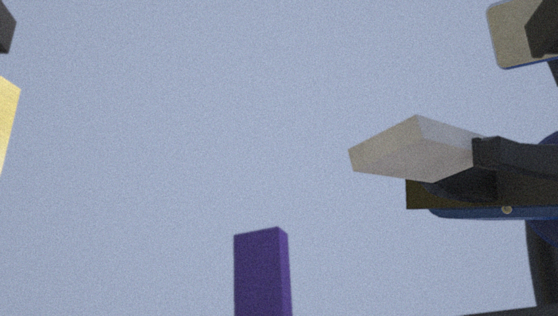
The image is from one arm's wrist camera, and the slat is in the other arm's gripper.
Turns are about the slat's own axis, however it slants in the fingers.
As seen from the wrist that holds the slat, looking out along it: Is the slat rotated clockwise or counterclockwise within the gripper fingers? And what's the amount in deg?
17° clockwise
